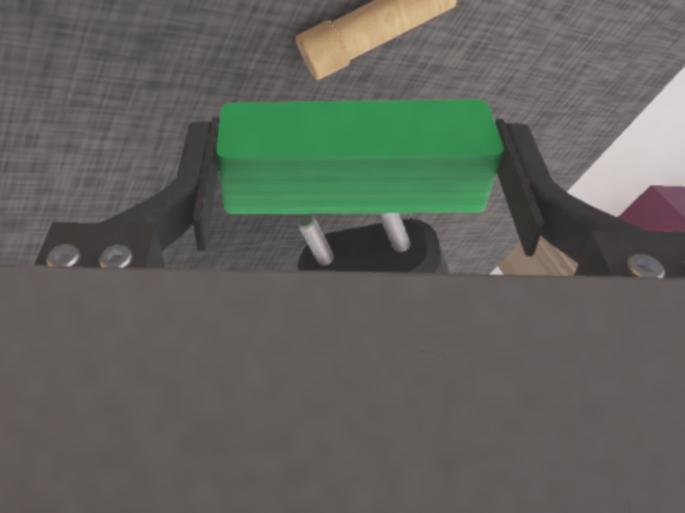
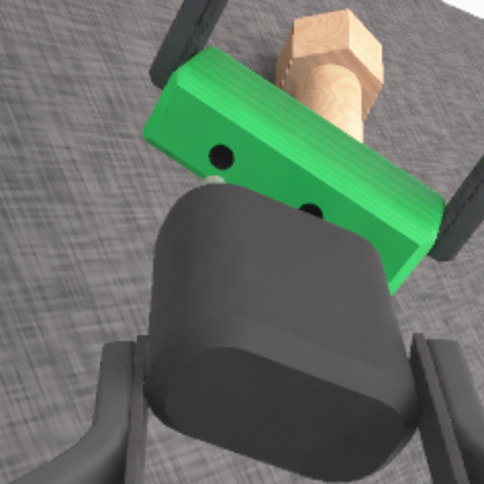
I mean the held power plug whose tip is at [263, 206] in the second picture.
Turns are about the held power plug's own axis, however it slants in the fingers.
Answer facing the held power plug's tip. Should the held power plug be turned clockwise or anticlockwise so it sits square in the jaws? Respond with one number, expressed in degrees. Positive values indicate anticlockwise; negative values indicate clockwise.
-26

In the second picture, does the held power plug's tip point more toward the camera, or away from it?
Away

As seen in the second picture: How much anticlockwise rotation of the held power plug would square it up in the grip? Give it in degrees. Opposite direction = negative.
26
